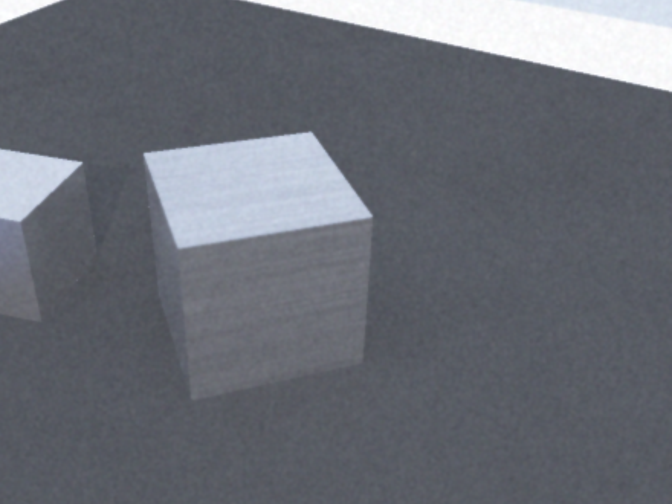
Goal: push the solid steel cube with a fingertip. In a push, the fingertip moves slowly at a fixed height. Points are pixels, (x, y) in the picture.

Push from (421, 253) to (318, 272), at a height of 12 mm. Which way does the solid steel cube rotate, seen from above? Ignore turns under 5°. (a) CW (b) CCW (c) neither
c
